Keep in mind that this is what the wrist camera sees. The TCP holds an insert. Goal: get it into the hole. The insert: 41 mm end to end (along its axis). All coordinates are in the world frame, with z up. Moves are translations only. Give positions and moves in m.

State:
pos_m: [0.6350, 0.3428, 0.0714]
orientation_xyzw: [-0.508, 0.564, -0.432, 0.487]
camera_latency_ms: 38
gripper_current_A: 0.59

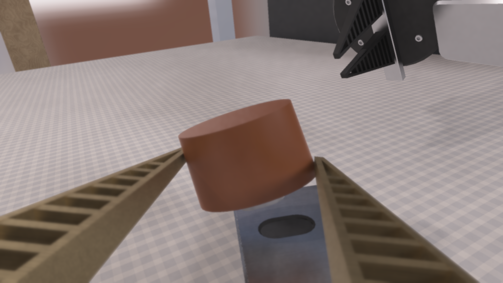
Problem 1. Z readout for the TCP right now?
0.0714 m

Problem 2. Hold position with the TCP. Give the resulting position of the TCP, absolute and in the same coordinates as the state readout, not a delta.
[0.6350, 0.3428, 0.0714]

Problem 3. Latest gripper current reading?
0.59 A
